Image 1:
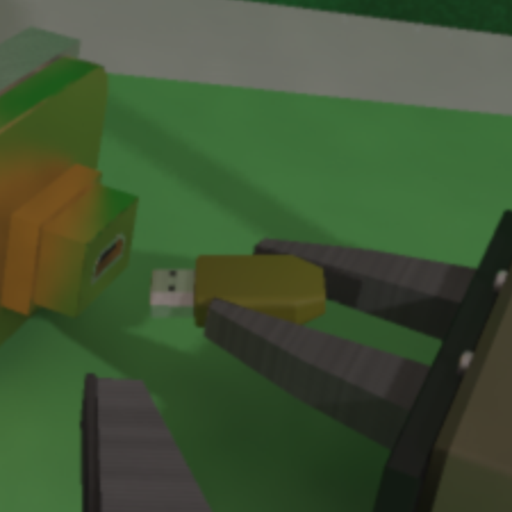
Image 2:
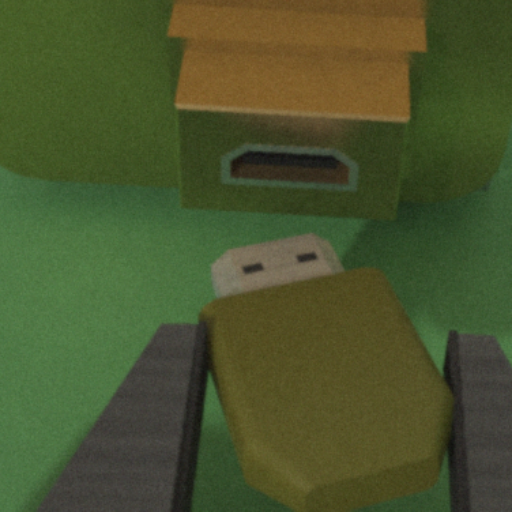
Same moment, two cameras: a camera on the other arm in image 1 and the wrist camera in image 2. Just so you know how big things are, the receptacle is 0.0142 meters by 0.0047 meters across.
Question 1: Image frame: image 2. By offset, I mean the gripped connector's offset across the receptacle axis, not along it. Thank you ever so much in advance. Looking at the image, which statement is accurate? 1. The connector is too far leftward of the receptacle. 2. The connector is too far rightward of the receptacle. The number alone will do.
1
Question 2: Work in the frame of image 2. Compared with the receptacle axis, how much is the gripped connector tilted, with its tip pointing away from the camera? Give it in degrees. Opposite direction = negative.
12
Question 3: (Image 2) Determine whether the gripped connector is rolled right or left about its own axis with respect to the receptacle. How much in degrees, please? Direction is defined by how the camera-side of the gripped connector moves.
2° left
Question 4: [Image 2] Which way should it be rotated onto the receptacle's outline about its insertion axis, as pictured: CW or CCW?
CW
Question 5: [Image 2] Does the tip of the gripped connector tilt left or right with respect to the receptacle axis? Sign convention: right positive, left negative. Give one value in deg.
-18
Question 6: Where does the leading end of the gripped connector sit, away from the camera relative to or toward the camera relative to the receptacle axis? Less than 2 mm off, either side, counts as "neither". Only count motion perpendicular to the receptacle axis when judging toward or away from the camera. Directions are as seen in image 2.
away
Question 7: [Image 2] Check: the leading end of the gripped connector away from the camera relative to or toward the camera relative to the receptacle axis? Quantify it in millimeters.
3.6 mm away
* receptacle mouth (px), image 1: [109, 256]
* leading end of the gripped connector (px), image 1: [151, 290]
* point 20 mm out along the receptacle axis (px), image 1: [198, 286]
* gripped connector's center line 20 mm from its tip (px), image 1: [250, 290]
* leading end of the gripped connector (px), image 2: [270, 255]
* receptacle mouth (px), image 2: [289, 167]
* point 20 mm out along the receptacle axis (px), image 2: [279, 299]
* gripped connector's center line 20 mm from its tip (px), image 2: [323, 375]
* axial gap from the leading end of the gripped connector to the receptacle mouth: 10.9 mm
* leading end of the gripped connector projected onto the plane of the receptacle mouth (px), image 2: [276, 187]
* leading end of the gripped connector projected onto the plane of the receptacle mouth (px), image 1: [103, 273]
